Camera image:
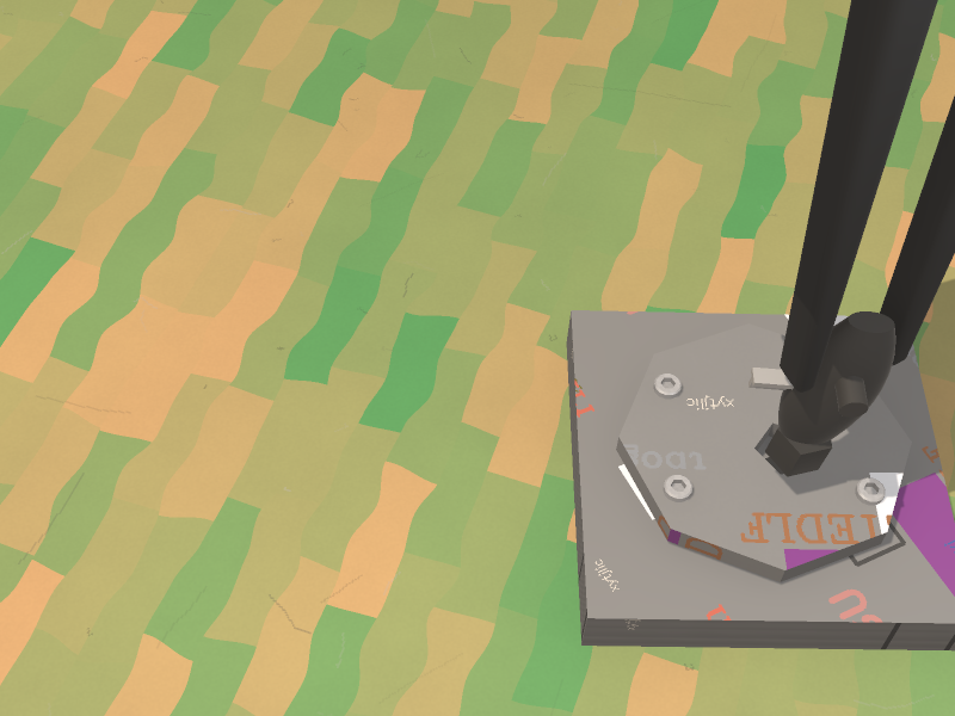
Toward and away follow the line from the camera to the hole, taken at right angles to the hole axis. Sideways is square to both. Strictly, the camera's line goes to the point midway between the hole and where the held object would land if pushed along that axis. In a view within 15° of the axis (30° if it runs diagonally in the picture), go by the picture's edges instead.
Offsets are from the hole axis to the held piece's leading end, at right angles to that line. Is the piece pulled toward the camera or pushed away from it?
pulled
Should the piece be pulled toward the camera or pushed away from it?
pushed
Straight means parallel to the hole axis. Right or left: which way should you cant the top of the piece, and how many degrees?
Left, 5 degrees
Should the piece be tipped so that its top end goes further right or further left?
left
